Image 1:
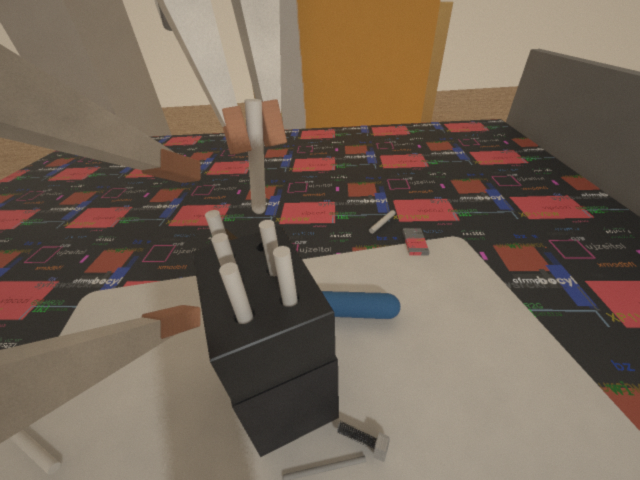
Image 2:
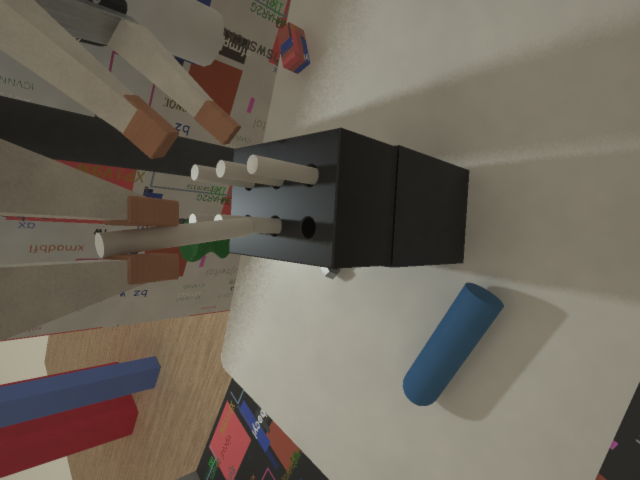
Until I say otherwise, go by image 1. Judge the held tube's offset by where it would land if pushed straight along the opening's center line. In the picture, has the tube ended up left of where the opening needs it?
No

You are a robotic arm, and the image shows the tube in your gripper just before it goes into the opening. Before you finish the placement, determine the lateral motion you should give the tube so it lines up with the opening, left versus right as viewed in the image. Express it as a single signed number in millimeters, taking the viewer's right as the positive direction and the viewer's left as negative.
-1.3 mm

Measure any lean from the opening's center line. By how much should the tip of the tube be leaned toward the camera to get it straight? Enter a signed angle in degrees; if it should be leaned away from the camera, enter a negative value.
-3°

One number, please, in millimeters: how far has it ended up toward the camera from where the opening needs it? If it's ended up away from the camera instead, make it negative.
+4.6 mm

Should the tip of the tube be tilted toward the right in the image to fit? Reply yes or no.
yes

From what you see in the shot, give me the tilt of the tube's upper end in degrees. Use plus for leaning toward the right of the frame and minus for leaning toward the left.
8°

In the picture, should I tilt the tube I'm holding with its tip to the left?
No
